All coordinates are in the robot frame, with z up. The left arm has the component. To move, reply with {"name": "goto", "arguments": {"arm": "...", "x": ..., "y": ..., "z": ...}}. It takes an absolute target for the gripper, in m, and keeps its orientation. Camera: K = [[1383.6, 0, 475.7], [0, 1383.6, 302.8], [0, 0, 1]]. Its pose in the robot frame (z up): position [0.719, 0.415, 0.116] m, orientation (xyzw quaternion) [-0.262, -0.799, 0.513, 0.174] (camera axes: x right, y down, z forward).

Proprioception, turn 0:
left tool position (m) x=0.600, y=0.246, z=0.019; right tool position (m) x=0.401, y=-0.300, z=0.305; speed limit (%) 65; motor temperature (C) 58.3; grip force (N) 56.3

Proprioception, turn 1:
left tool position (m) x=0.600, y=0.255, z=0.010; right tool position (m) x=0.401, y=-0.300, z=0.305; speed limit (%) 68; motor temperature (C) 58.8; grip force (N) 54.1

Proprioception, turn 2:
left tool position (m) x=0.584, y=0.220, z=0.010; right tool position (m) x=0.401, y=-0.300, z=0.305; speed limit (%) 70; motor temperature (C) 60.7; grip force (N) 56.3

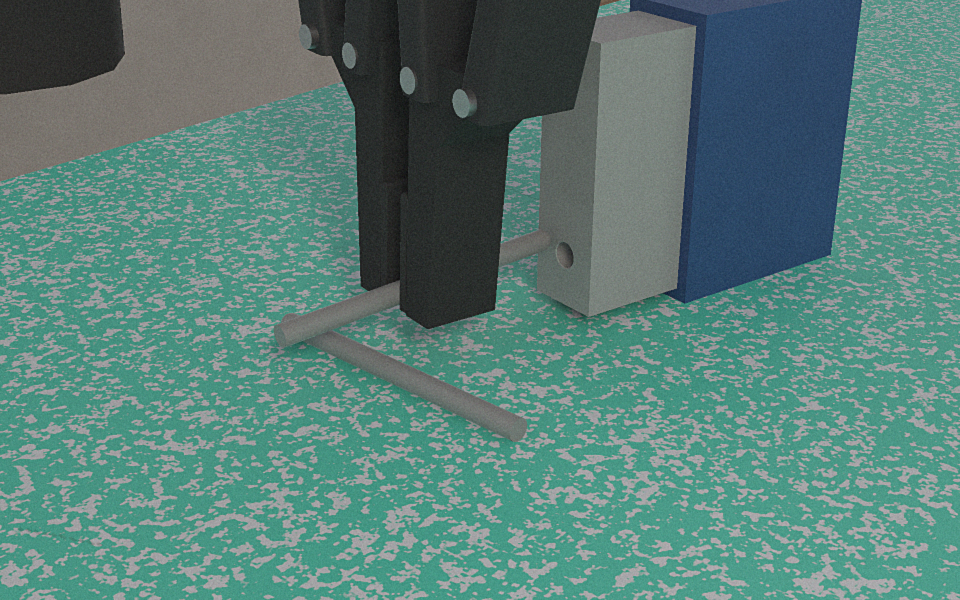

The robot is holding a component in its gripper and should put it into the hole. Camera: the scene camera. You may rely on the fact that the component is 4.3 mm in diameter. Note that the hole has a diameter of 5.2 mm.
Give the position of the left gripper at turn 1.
x=0.600, y=0.255, z=0.010

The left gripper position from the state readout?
x=0.584, y=0.220, z=0.010

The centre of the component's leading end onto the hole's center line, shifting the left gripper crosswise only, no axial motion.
{"name": "goto", "arguments": {"arm": "left", "x": 0.584, "y": 0.225, "z": 0.008}}
